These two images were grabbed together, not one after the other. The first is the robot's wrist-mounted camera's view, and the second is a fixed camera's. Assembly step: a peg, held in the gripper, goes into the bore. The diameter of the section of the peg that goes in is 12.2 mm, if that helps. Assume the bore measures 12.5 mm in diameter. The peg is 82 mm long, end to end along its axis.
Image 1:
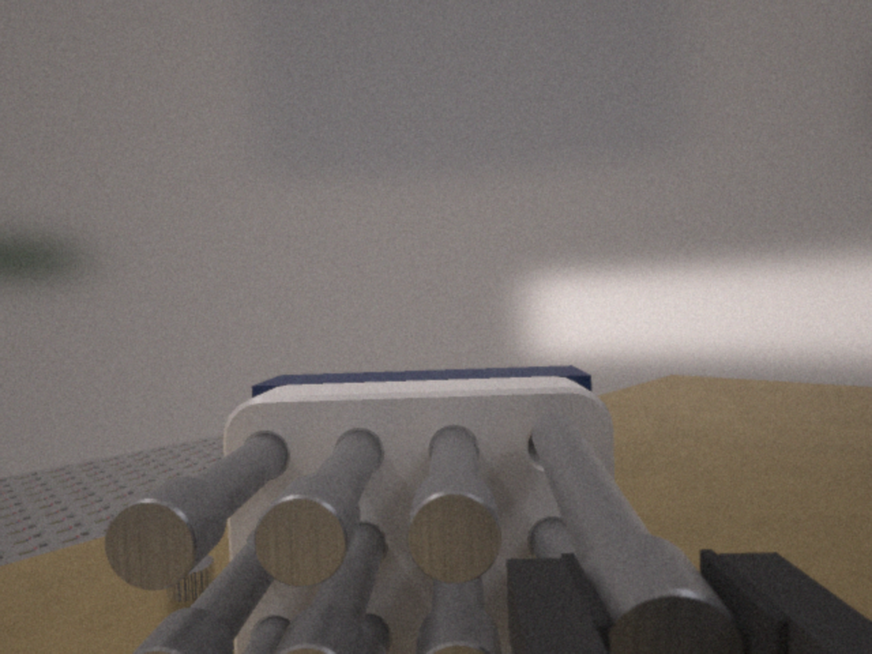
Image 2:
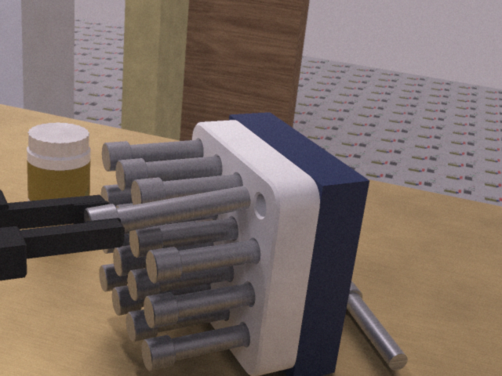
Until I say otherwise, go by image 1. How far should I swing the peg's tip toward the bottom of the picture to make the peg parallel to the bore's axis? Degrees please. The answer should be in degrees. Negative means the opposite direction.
4
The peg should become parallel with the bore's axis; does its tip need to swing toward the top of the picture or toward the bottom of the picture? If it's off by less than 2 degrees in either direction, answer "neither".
Down
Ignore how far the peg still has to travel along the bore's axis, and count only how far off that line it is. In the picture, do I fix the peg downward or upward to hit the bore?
Fix it downward in the picture.
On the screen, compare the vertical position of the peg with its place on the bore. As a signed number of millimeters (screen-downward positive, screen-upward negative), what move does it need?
+5.7 mm
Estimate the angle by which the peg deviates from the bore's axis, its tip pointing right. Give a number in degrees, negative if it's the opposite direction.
1
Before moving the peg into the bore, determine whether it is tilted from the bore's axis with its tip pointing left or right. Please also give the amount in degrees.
Right, 1 degree
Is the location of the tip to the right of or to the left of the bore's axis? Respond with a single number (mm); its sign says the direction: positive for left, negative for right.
0.4
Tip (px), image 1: [554, 434]
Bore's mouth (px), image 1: [549, 447]
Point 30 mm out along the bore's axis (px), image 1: [573, 481]
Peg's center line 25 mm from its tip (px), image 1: [573, 470]
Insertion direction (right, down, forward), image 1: [0.03, -0.05, 1.00]
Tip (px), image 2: [245, 197]
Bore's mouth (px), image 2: [259, 205]
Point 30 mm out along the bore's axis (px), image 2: [207, 212]
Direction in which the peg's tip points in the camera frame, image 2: [0.90, -0.16, 0.40]
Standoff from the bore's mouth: 9.0 mm
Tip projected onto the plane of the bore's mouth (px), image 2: [260, 195]
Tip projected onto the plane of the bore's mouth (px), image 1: [548, 427]
